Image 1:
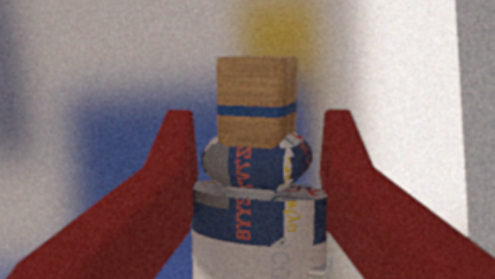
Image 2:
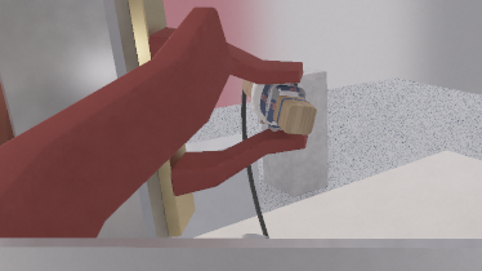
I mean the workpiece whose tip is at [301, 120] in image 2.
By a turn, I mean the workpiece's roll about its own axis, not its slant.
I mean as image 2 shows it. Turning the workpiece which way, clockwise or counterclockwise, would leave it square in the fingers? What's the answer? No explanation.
Counterclockwise

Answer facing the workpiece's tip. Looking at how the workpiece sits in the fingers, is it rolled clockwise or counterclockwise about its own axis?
Clockwise

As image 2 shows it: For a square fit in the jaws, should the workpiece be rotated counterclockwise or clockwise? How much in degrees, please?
Counterclockwise, 18.1 degrees
